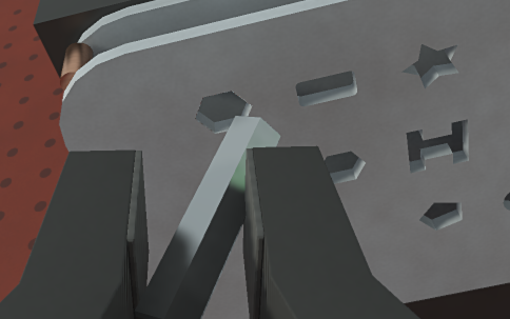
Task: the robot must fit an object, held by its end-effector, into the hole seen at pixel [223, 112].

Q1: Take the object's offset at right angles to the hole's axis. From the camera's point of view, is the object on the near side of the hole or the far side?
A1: The near side.
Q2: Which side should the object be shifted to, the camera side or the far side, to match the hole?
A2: The far side, 6 mm.
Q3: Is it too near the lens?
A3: Yes
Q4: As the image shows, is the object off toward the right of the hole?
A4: Yes
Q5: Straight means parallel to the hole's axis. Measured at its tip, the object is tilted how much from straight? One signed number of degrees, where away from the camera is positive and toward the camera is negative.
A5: -4.5°
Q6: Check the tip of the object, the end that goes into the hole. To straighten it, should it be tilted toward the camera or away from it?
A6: Away from it
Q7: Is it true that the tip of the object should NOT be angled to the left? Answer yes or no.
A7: no
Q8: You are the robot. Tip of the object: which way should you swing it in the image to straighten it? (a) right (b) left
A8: b
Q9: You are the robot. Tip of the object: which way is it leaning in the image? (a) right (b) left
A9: a
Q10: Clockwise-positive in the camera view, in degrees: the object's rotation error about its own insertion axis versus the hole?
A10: -6.6°
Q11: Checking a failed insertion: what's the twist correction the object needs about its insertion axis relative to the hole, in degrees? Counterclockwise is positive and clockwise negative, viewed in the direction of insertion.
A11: -6.6°
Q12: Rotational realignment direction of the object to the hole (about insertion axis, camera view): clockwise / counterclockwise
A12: clockwise
